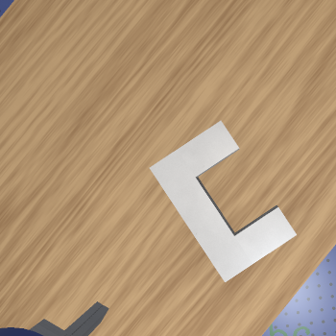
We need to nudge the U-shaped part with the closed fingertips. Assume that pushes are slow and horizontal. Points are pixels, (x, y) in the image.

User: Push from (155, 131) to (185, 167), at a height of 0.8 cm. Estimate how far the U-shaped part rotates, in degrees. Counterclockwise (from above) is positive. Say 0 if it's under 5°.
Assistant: 0
